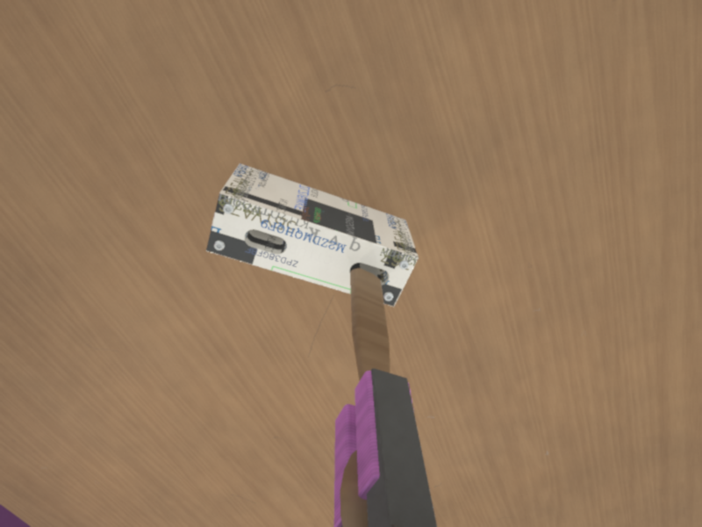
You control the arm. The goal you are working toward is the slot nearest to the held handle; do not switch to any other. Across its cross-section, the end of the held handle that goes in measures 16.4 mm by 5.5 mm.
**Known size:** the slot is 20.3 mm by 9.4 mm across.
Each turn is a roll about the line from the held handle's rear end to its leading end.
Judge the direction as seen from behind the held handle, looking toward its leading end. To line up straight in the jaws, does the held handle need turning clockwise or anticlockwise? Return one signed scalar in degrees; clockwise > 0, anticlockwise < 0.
-5
